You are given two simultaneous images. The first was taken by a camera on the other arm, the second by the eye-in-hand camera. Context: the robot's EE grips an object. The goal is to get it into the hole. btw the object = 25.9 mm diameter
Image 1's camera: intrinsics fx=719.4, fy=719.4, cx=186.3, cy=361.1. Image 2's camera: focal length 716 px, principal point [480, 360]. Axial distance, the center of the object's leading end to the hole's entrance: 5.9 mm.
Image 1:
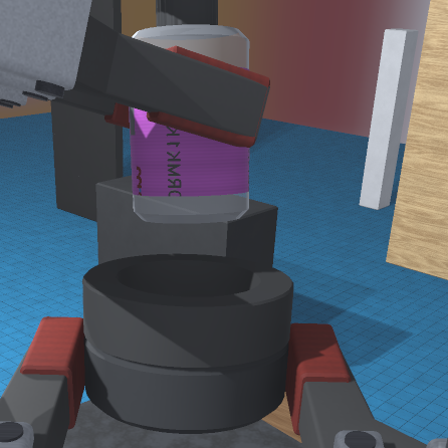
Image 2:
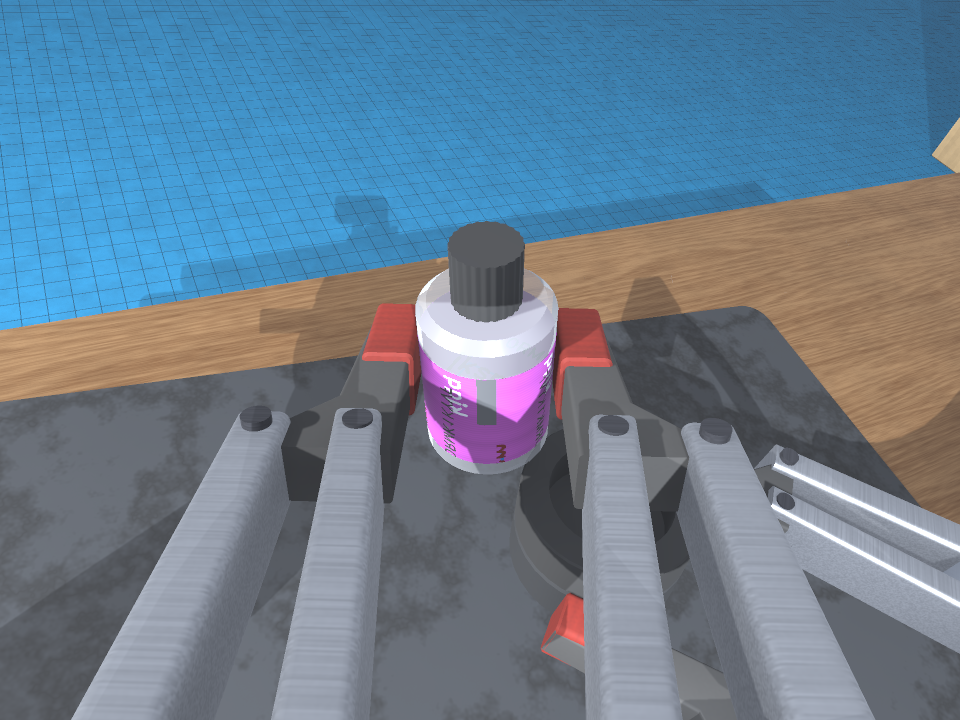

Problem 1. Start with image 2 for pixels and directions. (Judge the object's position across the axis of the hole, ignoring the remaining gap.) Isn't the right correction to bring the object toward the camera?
Yes
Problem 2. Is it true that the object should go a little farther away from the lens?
No
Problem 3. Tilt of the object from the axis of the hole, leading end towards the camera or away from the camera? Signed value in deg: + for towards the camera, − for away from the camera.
-2
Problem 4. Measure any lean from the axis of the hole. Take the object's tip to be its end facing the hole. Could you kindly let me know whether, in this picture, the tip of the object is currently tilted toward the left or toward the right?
The tip is tilted toward the right.
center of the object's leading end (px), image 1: [191, 218]
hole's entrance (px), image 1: [188, 276]
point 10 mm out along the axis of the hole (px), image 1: [190, 224]
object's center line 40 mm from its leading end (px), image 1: [187, 24]
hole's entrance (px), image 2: [612, 493]
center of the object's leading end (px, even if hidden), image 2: [487, 430]
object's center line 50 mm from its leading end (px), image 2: [486, 245]
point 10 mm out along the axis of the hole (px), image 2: [622, 465]
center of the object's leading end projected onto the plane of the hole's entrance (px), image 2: [485, 447]
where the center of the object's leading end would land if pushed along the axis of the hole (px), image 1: [190, 244]
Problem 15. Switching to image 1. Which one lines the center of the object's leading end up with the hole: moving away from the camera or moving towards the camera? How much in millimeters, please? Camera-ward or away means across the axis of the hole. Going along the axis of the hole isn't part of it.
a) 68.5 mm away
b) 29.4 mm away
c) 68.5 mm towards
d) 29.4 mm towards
d
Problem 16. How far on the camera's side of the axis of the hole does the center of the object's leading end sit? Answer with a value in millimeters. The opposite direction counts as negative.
-29.4
